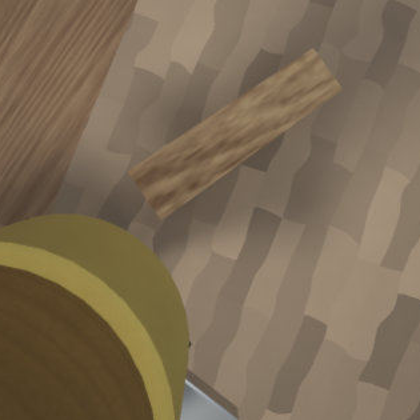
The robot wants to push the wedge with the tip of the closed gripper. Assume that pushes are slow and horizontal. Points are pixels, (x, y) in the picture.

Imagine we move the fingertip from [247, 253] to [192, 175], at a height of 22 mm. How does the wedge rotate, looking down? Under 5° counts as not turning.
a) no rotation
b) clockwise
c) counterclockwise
b
